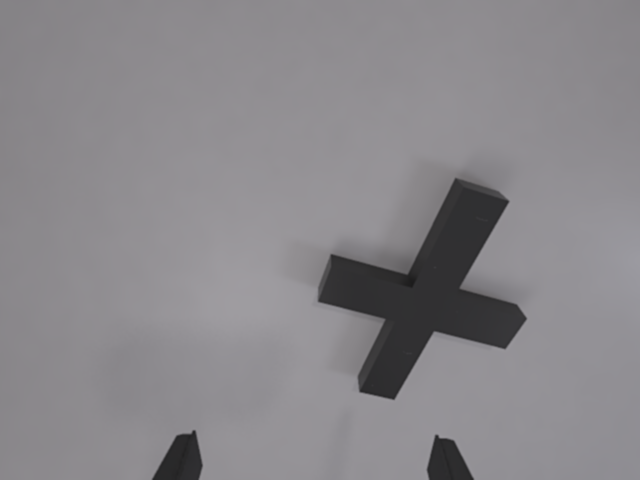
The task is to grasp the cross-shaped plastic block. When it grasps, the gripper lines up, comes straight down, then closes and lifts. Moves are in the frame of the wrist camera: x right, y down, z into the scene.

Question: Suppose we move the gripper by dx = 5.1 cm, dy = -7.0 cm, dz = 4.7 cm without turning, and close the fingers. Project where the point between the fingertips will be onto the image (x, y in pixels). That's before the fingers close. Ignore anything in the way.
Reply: (436, 227)

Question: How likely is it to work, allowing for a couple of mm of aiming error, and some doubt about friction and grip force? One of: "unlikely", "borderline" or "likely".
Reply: likely

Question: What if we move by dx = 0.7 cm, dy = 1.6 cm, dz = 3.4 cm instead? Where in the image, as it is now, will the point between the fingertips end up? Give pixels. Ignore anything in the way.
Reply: (332, 444)

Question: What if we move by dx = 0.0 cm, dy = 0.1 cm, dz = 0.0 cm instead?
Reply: (315, 454)

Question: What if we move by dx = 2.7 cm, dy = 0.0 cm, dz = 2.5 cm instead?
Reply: (389, 414)

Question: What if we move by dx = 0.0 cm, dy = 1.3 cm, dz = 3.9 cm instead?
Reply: (316, 431)

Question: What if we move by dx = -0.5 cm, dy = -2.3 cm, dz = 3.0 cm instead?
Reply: (302, 348)

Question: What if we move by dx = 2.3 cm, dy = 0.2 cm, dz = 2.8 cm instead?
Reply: (375, 415)

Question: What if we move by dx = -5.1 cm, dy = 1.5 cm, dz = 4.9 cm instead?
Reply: (198, 423)
